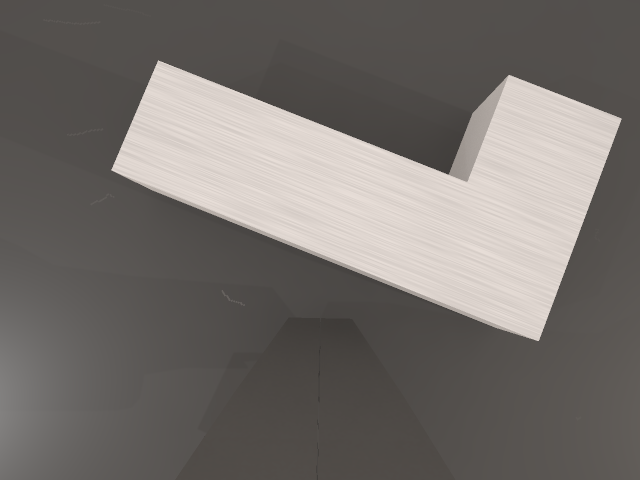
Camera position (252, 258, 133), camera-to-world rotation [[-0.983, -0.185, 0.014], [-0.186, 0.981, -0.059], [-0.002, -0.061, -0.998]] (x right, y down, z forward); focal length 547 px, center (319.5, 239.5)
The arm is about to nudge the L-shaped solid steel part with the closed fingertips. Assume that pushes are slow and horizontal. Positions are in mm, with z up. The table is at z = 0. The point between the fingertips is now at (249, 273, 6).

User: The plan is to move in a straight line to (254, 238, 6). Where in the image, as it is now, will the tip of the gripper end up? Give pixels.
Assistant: (329, 188)

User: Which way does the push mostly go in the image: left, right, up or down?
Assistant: up

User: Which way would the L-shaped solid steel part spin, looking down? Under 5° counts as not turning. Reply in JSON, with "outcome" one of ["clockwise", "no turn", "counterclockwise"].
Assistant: {"outcome": "clockwise"}

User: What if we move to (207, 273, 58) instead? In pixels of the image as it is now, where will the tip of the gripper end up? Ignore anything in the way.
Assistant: (627, 446)

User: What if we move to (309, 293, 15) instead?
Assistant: (25, 386)

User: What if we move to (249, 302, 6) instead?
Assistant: (296, 466)

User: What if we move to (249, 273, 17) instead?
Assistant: (319, 346)
